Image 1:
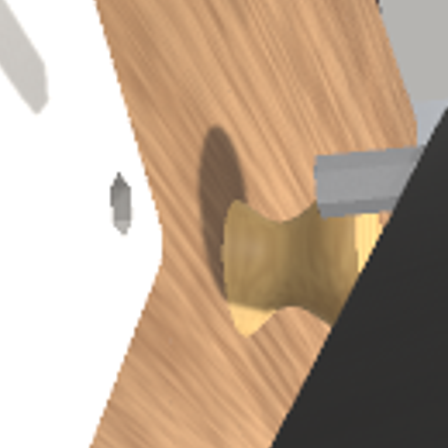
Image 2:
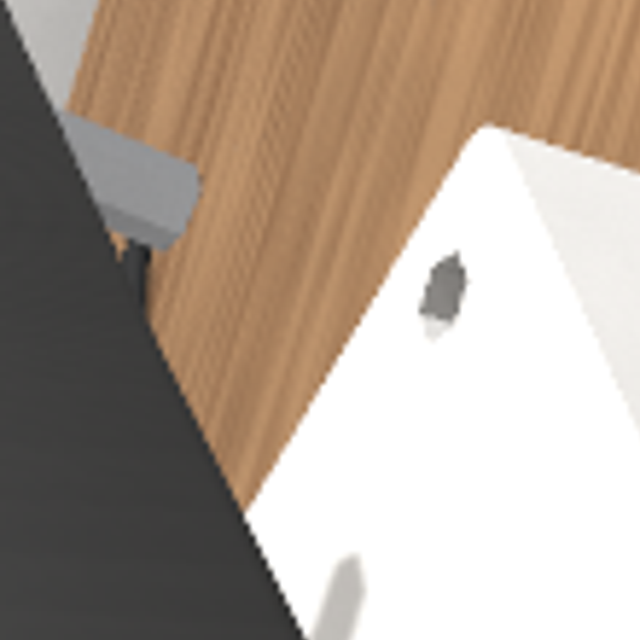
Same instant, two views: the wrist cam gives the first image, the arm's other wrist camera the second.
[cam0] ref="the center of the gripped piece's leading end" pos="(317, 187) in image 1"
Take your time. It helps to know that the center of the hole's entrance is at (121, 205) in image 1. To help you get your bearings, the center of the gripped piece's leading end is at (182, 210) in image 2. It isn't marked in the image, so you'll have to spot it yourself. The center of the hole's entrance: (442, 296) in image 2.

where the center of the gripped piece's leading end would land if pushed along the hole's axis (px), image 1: (123, 205)
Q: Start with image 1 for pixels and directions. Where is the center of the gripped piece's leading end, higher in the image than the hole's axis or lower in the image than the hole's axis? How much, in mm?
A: 0.1 mm lower
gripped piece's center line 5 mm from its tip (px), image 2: (127, 187)
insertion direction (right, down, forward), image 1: [-0.99, 0.10, 0.06]
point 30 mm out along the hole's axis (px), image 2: (116, 197)
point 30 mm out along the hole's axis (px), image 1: (364, 181)
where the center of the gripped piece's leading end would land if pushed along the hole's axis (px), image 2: (443, 290)
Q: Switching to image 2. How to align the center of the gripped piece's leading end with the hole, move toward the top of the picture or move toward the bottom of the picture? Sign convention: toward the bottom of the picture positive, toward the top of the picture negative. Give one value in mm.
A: 0.6
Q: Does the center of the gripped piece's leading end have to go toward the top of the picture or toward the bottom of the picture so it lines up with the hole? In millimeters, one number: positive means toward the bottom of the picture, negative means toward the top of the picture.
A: 0.6
